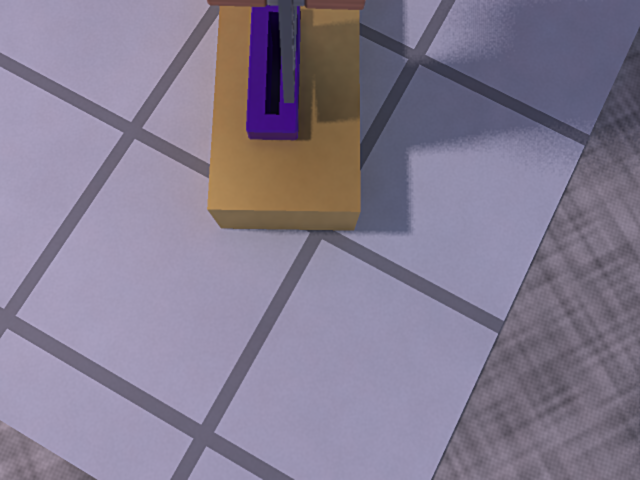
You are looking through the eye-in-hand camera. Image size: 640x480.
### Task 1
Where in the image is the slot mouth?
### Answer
(273, 62)

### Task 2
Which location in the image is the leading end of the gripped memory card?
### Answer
(290, 55)

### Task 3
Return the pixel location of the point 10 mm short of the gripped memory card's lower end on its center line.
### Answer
(289, 21)

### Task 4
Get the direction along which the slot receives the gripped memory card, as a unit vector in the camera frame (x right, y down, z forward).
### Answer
[-0.02, 0.22, 0.98]

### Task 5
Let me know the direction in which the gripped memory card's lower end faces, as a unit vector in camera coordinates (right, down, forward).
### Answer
[-0.03, 0.34, 0.94]

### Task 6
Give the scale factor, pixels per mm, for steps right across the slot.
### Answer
4.6

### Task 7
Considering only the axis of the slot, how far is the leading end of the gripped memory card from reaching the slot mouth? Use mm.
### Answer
3 mm

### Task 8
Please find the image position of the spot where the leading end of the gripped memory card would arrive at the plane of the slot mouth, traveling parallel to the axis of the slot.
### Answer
(291, 62)

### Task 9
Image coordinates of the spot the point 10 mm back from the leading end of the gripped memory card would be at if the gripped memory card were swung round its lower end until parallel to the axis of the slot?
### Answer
(288, 26)

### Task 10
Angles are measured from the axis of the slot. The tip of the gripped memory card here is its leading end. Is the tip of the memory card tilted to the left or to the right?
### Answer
The tip is tilted to the left.

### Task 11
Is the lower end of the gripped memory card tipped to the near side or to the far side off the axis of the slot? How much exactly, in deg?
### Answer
7.2 degrees to the near side

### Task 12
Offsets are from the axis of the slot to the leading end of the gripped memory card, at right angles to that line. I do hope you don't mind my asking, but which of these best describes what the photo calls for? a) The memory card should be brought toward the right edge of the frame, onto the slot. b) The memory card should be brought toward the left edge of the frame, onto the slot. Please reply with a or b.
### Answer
b

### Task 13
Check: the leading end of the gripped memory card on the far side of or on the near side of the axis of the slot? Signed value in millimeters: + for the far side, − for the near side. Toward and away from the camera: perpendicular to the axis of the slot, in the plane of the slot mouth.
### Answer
-1

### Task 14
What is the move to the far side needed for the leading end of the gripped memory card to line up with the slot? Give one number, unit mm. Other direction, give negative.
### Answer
1

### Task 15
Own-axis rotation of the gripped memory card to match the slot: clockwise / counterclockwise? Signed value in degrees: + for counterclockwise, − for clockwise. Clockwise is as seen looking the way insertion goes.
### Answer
0.0
